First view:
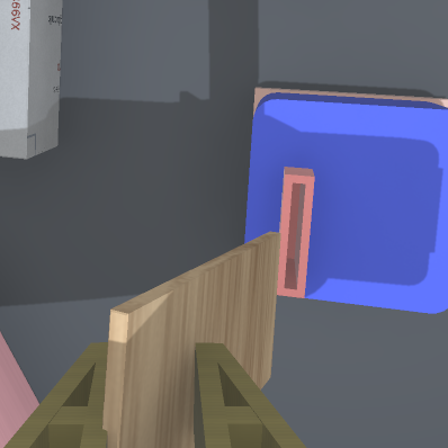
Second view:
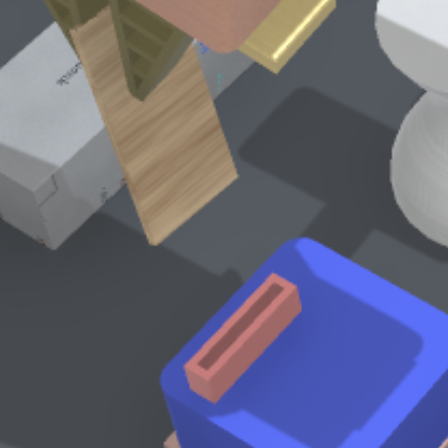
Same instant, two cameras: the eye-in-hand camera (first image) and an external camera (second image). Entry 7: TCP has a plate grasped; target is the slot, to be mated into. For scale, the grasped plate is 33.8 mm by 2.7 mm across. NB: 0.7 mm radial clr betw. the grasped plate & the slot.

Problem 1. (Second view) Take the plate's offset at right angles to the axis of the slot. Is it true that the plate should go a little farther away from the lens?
No

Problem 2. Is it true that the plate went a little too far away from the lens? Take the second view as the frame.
Yes

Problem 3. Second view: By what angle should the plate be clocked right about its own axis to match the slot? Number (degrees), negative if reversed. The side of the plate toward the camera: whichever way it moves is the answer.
-1

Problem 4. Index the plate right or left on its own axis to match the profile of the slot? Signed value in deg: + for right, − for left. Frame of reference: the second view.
-1

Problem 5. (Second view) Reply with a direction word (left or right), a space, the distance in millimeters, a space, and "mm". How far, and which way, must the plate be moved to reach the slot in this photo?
right 5 mm

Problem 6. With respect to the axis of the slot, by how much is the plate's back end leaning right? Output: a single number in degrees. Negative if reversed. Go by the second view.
-4

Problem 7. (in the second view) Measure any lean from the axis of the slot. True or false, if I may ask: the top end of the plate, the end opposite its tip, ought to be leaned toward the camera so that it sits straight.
True

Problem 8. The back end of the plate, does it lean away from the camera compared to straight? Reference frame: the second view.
Yes
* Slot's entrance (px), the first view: [294, 236]
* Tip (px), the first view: [270, 303]
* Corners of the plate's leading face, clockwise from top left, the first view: [270, 231], [281, 232], [271, 376], [260, 373]
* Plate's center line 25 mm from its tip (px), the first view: [232, 337]
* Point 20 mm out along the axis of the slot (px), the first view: [296, 259]
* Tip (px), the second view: [194, 210]
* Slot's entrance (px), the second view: [241, 325]
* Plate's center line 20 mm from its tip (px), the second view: [173, 150]
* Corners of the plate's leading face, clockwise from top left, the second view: [149, 244], [231, 175], [238, 177], [156, 246]
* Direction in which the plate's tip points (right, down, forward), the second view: [0.20, 0.80, 0.56]
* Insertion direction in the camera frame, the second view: [0.04, 0.63, 0.78]
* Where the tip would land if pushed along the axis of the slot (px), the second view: [222, 315]
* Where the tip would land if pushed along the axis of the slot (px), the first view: [272, 235]

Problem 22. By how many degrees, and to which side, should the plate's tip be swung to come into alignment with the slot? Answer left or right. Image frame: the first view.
16 degrees, left

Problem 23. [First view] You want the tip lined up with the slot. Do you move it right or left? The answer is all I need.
Right

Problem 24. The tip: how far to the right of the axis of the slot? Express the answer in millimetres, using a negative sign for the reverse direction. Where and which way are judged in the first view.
-7
